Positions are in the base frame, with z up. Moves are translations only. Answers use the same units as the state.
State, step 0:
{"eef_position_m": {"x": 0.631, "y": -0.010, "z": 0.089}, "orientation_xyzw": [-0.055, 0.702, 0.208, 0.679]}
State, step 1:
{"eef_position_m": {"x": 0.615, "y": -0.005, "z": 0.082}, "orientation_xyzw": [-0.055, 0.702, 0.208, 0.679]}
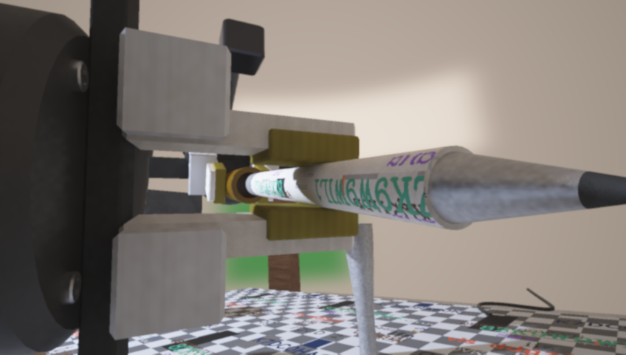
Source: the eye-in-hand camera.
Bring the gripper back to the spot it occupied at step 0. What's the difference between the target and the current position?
{"x": 0.016, "y": -0.005, "z": 0.007}
